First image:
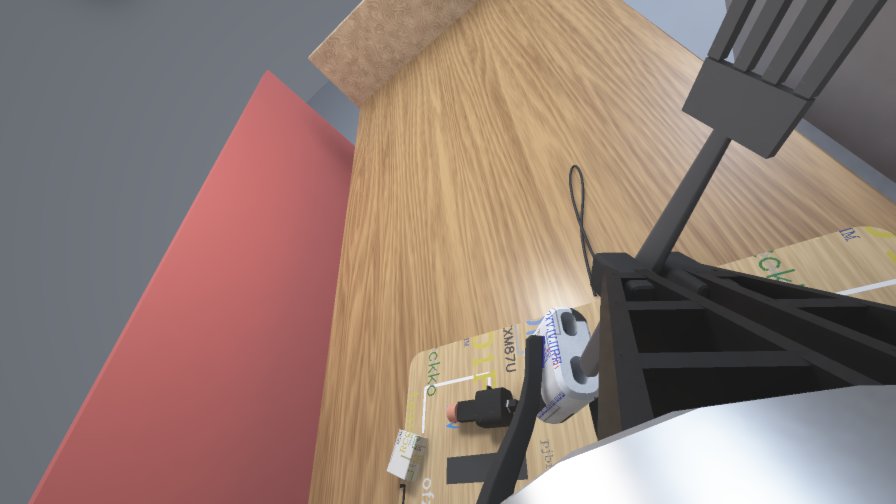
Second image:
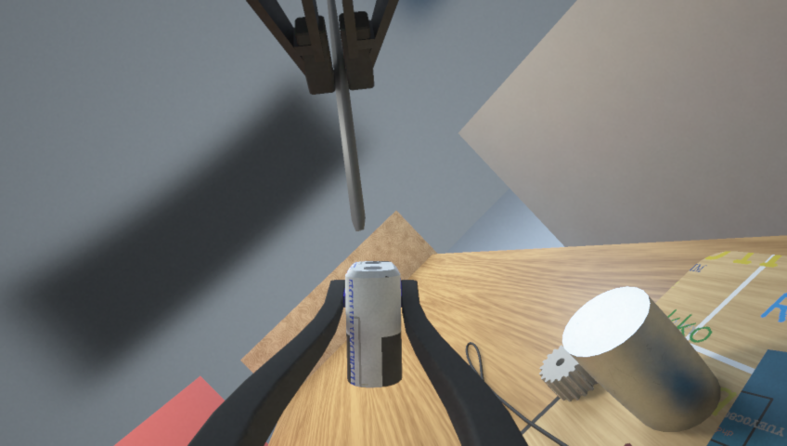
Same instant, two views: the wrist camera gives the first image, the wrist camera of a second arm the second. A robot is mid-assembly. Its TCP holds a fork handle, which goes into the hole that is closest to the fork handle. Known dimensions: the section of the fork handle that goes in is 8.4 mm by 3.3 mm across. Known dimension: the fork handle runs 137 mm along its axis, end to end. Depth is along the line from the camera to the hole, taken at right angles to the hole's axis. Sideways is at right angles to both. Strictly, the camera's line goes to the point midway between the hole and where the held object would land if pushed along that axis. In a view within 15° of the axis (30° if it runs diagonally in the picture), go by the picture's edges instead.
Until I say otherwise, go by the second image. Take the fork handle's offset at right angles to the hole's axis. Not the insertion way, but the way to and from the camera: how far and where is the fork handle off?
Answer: 5.7 mm too close to the camera
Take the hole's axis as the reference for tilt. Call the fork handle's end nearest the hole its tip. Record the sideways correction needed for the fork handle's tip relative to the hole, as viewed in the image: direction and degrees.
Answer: Left, 6°
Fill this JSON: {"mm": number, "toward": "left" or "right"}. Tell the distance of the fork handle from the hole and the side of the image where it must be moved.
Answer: {"mm": 4.5, "toward": "right"}
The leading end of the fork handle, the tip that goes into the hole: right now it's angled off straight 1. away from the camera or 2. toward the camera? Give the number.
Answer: 2
